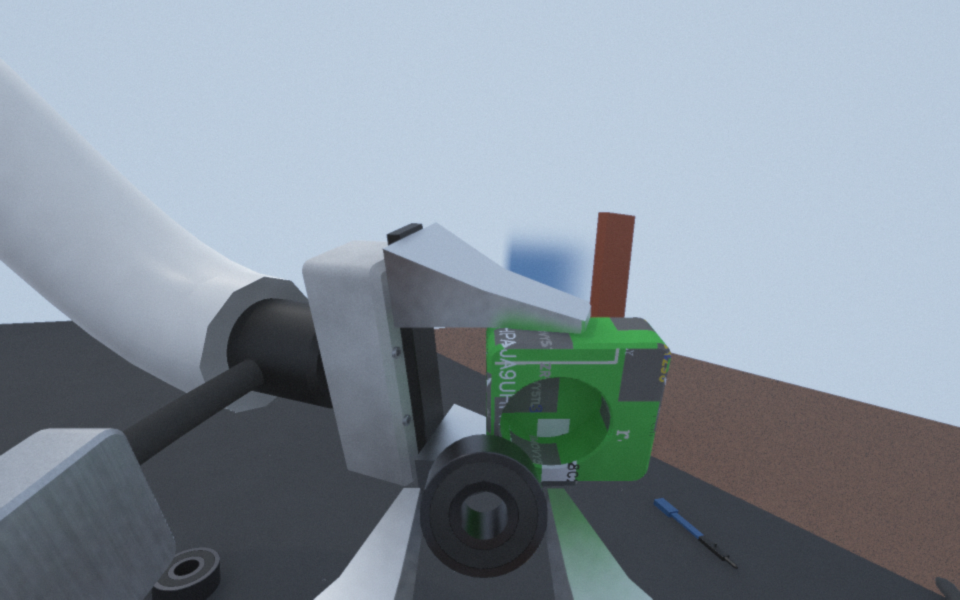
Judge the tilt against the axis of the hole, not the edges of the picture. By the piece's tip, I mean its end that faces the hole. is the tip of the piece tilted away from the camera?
yes
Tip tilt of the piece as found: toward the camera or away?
As found, the tip is tilted 22° away from the camera.
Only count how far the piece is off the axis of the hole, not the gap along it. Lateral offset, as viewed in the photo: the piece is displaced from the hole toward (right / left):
Left
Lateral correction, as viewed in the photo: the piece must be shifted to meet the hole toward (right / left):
Right
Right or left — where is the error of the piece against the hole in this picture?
Left
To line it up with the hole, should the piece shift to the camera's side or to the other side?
the camera's side
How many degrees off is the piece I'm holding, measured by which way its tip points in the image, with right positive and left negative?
-3°
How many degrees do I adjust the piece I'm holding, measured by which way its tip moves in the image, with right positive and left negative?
3°
